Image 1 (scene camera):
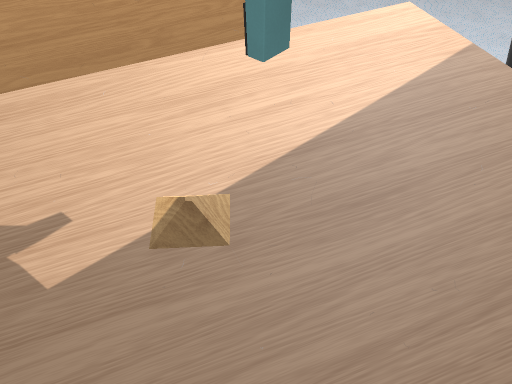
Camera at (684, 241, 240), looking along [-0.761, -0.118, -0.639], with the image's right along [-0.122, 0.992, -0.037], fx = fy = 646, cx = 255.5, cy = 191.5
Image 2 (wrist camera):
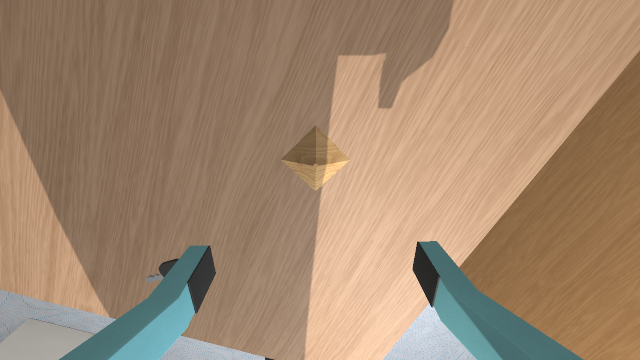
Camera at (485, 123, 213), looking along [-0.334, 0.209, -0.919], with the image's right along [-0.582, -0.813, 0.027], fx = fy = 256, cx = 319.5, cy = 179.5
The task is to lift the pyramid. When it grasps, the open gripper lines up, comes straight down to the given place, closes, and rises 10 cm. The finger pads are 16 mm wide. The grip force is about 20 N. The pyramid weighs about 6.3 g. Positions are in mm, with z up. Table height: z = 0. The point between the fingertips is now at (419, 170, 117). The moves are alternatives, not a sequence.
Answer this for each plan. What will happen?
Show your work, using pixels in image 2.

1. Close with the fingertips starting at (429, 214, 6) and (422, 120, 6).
Open fingertips: (267, 190) and (360, 134)
Their height above the table: 6 mm
Way in: clear.
The fingers overlap it by 10 mm from their tips.
They meet a corner or a slope.
That's too steep for friction to hold.
Answer: It slips out of the fingers as they lift.

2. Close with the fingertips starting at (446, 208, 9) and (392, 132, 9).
Open fingertips: (258, 173) and (368, 172)
Their height above the table: 9 mm
Way in: clear.
The fingers overlap it by 6 mm from their tips.
They meet a corner or a slope.
That's too steep for friction to hold.
Answer: It slips out of the fingers as they lift.
